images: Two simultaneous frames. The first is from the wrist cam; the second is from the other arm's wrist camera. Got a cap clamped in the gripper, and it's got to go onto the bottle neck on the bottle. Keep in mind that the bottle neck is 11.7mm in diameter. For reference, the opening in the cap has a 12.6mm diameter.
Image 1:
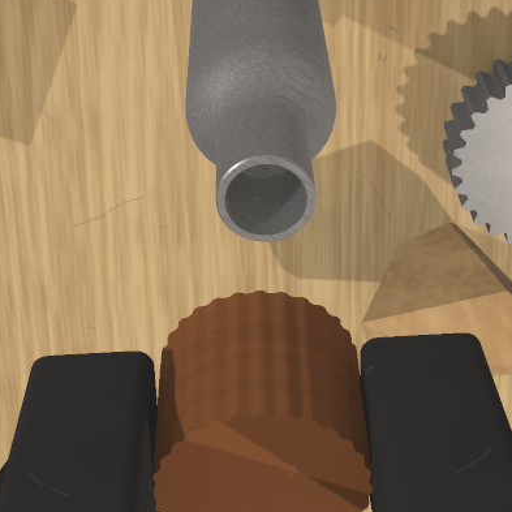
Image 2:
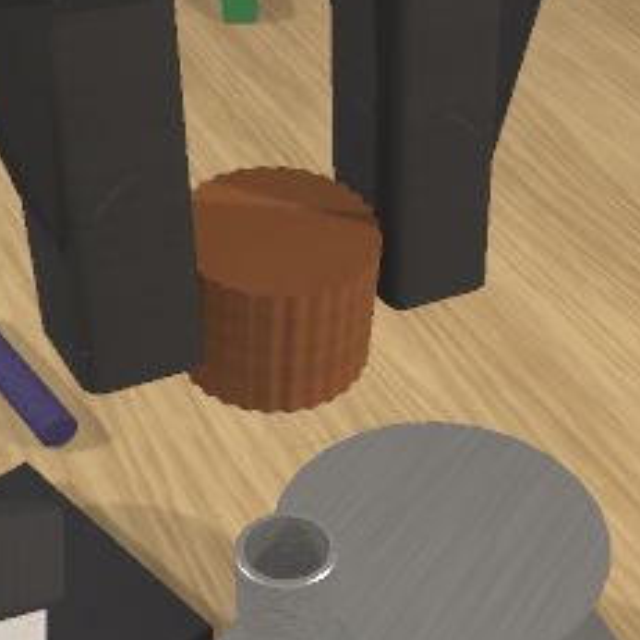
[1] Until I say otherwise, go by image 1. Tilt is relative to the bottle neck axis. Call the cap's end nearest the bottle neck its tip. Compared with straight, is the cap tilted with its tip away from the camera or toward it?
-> It's tilted with its tip toward the camera.
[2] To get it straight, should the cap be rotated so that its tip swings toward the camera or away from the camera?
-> Away from the camera
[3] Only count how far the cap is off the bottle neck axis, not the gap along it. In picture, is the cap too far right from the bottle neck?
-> No
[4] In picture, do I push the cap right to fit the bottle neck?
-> Yes
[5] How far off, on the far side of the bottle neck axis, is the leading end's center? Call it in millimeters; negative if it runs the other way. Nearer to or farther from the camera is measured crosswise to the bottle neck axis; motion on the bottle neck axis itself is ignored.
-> 0.1
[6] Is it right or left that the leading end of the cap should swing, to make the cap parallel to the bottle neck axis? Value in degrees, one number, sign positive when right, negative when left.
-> -1
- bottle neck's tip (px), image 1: x=265, y=200
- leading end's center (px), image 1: x=259, y=365
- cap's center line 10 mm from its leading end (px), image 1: x=261, y=450
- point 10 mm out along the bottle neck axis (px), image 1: x=268, y=248
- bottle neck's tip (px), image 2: x=287, y=547
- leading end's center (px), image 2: x=273, y=343
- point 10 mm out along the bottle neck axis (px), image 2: x=286, y=482
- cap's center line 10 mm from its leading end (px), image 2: x=276, y=265
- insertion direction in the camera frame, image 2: [-0.10, 0.77, 0.63]
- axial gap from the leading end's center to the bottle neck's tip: 29.2 mm
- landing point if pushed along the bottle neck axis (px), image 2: x=275, y=552
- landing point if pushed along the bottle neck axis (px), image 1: x=253, y=201
